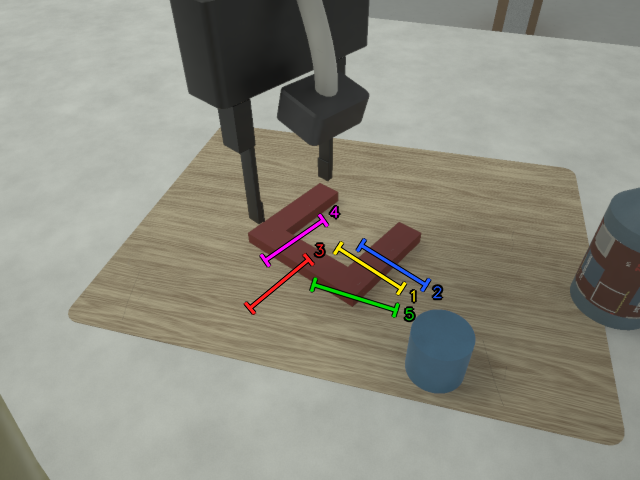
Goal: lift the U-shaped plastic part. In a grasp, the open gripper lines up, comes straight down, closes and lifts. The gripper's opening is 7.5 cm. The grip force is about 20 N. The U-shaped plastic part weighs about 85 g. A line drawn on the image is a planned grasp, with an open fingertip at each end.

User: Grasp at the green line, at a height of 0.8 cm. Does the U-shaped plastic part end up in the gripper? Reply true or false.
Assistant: false
